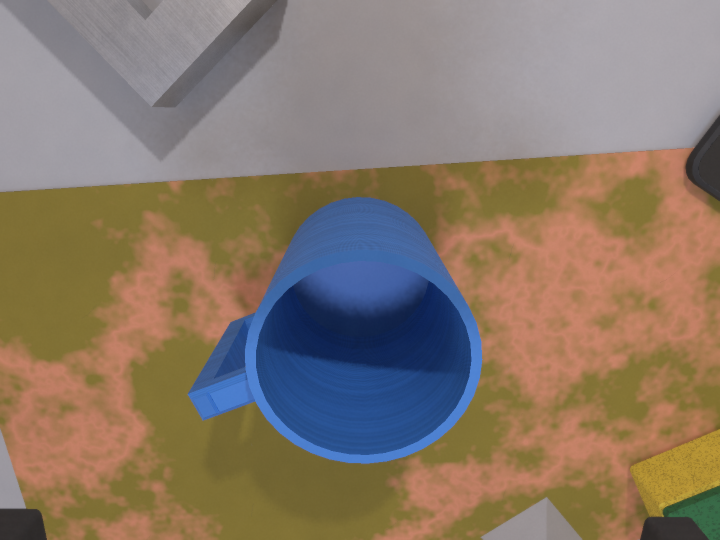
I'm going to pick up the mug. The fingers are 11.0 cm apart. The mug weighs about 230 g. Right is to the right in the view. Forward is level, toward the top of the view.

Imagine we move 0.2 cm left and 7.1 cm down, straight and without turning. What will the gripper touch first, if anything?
Nothing

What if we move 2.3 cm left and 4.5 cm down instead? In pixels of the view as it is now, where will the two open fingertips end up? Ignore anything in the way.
[59, 397] and [466, 404]
